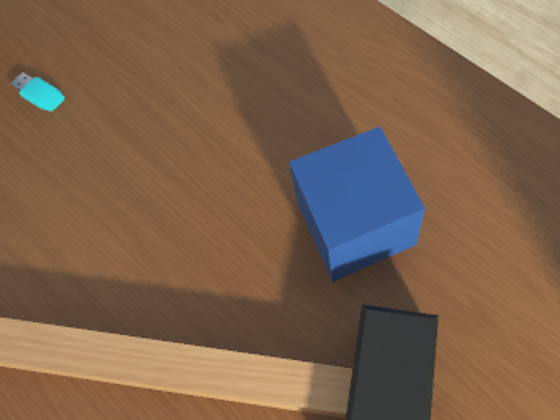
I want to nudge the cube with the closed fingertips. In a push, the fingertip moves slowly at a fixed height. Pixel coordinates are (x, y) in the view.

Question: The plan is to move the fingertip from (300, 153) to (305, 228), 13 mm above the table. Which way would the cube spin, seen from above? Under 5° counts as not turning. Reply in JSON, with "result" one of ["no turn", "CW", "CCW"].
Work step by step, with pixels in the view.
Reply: In the view, it goes mostly down.
The center of mass is at (355, 205). Projected to the push's height, it's at (355, 215).
The push's line passes left of the center of mass.
Pushing down, left of the center of mass, turns it counterclockwise.
Answer: {"result": "CCW"}
